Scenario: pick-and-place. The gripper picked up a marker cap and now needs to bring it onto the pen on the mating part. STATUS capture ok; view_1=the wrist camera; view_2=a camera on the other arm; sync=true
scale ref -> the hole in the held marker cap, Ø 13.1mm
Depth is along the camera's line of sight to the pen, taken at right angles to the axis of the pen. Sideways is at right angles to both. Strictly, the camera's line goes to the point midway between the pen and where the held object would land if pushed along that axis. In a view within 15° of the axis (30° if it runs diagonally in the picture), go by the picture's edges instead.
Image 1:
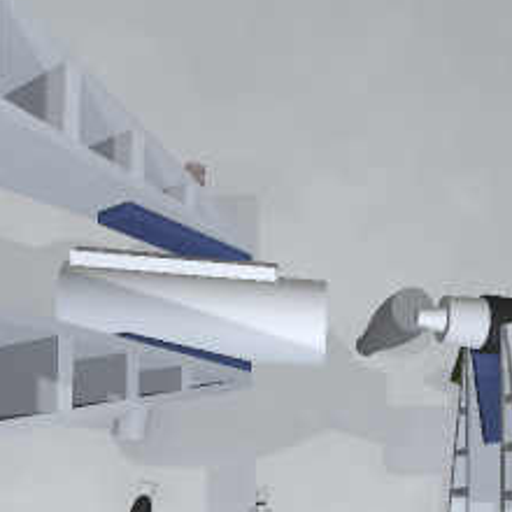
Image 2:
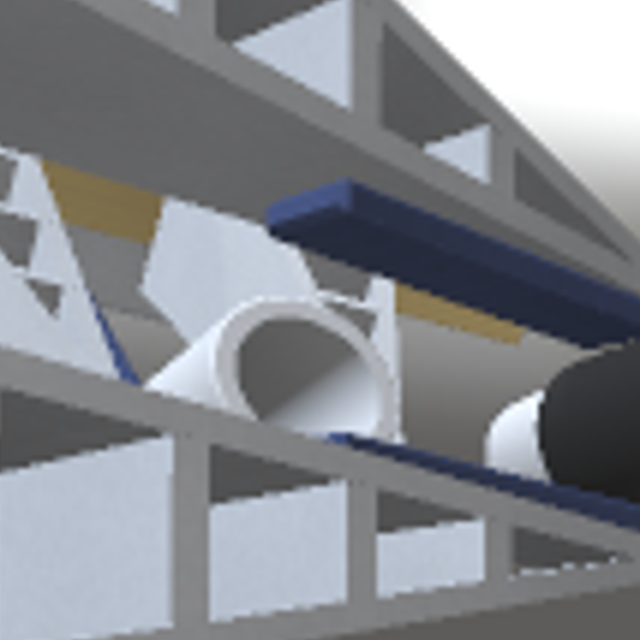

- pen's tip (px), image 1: (416, 316)
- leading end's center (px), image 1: (325, 324)
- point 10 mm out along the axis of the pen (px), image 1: (375, 311)
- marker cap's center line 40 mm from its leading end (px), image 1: (109, 310)
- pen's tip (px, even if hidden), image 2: (508, 476)
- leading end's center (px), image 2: (310, 385)
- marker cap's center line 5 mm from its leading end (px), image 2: (287, 401)
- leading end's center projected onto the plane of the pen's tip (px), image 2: (432, 334)
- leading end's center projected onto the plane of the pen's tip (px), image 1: (431, 335)
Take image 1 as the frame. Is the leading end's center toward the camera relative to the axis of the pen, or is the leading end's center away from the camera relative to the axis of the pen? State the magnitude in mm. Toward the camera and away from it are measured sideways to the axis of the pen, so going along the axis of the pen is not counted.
toward, 12.3 mm
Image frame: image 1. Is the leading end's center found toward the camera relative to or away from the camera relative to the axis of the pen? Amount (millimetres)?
toward, 12.3 mm
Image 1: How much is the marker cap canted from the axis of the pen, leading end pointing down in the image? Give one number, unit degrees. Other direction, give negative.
-2
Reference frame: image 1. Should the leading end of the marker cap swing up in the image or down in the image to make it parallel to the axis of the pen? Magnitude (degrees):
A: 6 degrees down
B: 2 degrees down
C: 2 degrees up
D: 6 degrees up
B
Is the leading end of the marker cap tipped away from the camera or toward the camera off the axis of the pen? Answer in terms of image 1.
toward
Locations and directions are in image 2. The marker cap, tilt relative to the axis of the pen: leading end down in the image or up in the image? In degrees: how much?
up, 7 degrees
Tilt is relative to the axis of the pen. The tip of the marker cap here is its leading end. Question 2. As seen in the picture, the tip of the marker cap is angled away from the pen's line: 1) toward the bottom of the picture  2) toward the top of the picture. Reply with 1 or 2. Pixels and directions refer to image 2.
2
